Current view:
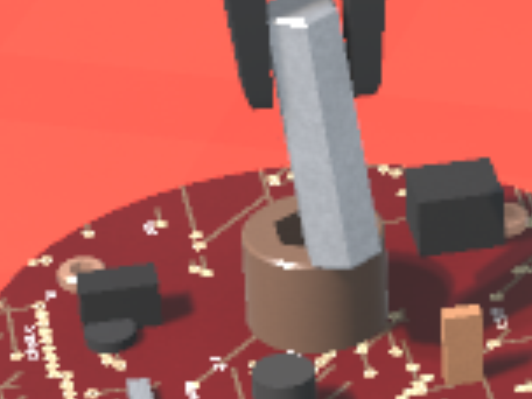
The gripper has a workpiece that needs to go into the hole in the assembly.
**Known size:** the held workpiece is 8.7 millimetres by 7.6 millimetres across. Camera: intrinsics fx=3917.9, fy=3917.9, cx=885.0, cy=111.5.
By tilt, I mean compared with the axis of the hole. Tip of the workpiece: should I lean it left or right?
Left.
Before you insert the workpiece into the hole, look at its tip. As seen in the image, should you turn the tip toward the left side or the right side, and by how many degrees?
The left side, 7 degrees
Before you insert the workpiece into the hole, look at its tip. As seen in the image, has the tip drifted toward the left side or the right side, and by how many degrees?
The right side, 7 degrees
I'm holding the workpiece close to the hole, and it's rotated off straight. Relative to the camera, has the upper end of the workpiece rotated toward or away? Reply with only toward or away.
away
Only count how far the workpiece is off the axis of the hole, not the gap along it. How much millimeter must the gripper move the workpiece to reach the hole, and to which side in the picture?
3 mm to the left
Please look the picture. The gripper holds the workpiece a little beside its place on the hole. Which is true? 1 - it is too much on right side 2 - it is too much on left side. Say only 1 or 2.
1
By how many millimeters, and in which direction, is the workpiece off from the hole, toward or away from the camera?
11 mm toward the camera
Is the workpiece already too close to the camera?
Yes
